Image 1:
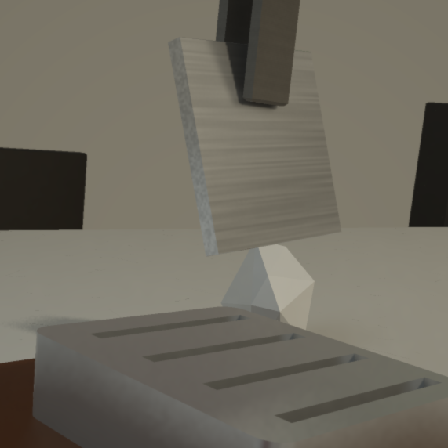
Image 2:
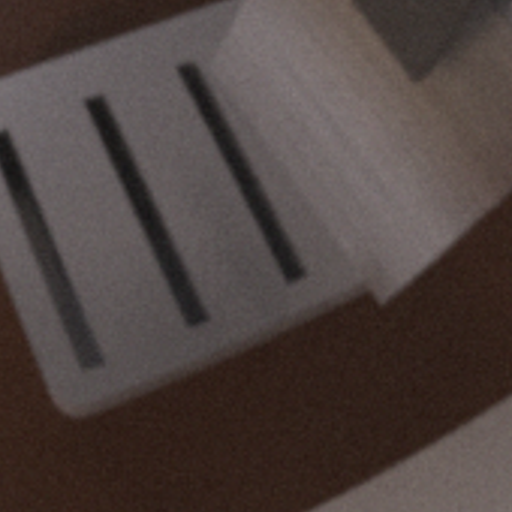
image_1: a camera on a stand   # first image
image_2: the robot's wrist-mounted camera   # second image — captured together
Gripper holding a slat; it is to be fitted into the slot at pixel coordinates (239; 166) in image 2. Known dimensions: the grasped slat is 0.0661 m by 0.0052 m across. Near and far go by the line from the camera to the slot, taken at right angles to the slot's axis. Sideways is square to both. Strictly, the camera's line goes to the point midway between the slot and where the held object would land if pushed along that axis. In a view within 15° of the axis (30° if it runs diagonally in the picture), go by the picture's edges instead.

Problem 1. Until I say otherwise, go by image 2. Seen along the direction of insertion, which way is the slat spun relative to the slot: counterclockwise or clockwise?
It's spun counterclockwise.
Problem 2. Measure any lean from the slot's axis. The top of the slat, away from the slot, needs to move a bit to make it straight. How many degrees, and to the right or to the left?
6° to the left
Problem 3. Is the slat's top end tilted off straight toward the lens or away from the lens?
Away from the lens, 17 degrees.
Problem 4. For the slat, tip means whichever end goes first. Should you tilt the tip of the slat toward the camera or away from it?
away
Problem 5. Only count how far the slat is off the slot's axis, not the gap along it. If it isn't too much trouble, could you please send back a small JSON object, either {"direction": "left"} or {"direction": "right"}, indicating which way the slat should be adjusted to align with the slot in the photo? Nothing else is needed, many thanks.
{"direction": "left"}
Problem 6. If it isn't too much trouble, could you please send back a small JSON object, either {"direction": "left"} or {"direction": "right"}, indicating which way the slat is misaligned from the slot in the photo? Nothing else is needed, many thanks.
{"direction": "right"}
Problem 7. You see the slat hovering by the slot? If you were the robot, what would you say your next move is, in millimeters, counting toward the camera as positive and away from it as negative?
-11 mm
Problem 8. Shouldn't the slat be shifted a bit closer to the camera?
No
